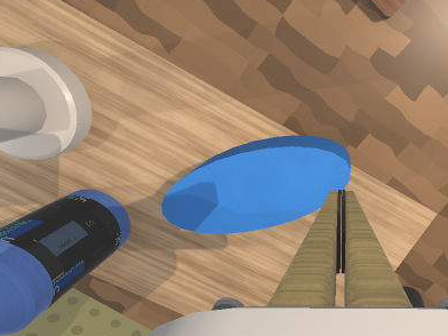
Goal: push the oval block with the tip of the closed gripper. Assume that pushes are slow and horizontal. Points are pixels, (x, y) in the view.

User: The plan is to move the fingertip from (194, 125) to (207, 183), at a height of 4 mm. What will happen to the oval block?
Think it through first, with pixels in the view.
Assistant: In the view, it goes mostly down.
The center of mass is at (260, 183). Projected to the push's height, it's at (264, 177).
The push's line passes left of the center of mass.
Pushing down, left of the center of mass, turns it counterclockwise.
Answer: It slides, and turns counterclockwise by about 25° (seen from above).
